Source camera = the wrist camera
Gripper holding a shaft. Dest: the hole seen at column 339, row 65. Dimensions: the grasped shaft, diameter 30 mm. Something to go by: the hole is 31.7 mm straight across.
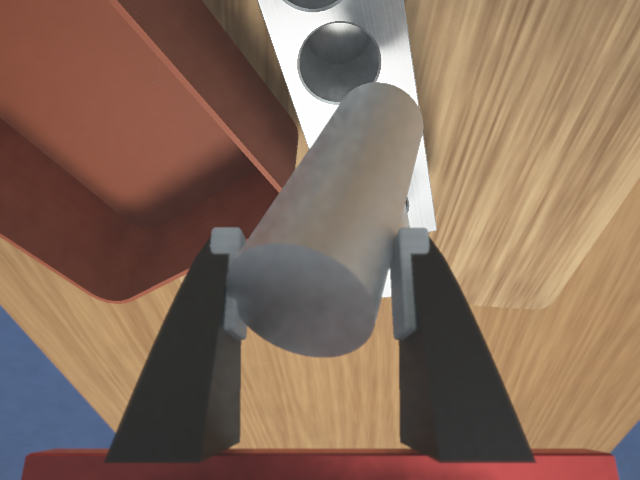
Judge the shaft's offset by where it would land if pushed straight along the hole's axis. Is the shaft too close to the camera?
No.
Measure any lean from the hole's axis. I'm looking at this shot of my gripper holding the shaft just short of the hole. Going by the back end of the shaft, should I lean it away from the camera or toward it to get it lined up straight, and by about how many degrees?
Away from the camera, 7°
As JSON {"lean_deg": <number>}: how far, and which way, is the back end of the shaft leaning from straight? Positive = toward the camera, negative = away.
{"lean_deg": 7}
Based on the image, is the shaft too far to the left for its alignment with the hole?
No
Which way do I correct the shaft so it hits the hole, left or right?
left
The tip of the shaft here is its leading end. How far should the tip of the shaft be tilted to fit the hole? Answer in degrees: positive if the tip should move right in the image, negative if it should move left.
-14°
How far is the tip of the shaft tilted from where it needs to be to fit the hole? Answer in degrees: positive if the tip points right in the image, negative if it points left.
+14°
